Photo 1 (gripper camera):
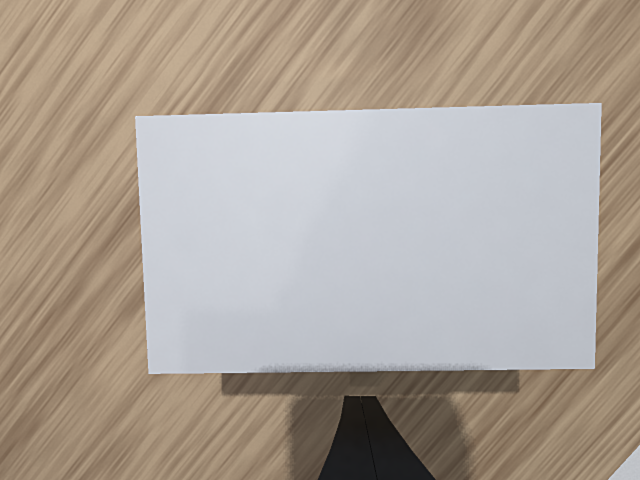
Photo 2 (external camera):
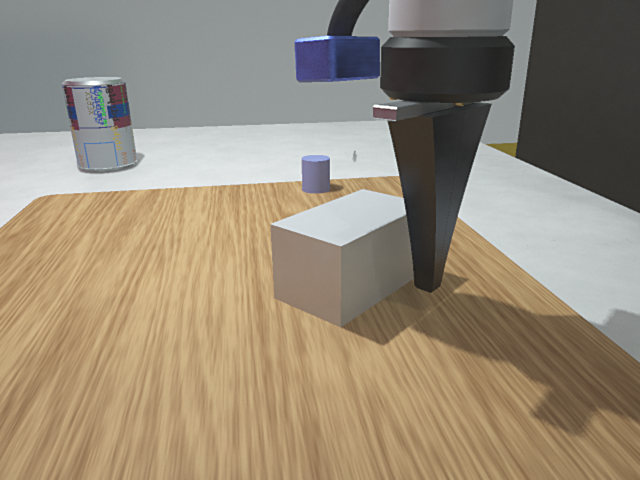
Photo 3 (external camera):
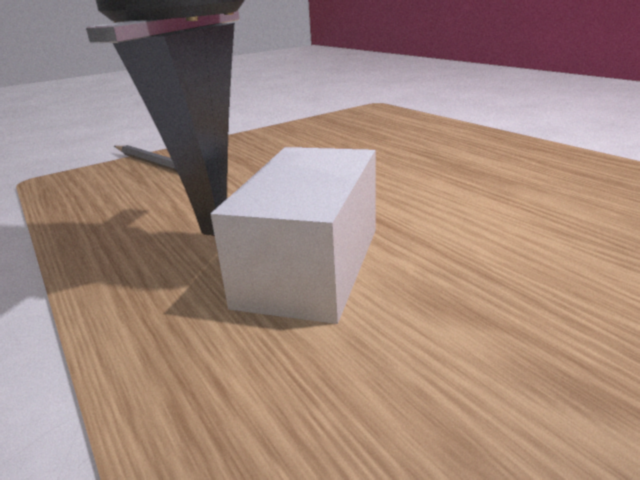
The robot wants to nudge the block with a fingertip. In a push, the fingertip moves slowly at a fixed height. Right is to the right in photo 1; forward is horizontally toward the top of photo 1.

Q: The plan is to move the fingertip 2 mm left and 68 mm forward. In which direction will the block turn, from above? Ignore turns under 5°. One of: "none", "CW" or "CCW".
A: none
